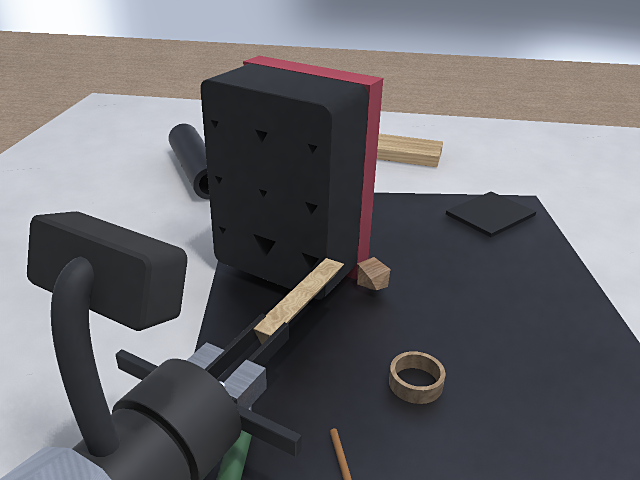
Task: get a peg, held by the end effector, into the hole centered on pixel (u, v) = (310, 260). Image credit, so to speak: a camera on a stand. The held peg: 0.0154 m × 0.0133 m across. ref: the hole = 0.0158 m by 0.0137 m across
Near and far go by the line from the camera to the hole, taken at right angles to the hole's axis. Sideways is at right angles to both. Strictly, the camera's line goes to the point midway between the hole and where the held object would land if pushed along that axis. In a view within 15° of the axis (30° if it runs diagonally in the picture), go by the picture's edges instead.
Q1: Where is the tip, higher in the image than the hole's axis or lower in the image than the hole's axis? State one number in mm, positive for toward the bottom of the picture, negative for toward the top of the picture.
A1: 15.7

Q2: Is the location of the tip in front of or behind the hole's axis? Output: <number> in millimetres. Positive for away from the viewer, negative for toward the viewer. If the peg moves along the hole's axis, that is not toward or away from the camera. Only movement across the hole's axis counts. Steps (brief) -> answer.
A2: Tip at [335, 265], hole at [310, 260]
Gap along the axis ≈ 0.2 mm
Pushed straight in, it lands at [335, 265]
Its miss has a component of 14.9 px toward the viewer
Scale that way ≈ 0.96 px/mm
Offset = 14.9 / 0.96 = 15.5 mm
Final answer: -15.5

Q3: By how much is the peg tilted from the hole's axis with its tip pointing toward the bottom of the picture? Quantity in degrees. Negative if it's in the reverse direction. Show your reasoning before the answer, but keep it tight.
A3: Tip at [335, 265]
50 mm back along its center line: [300, 300]
If it were straight, that would be at [299, 300]
The difference has a component of 0.7 px toward the bottom of the picture
At about 1.47 px/mm, that's 0.7 / 1.47 = 0.5 mm
Its rear end leans asin(0.5 / 50) = 1° that way, so its tip points toward the top of the picture
Final answer: -1
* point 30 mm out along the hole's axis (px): [288, 279]
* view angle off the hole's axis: 44 deg
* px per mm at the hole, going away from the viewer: 0.9
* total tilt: 1 deg
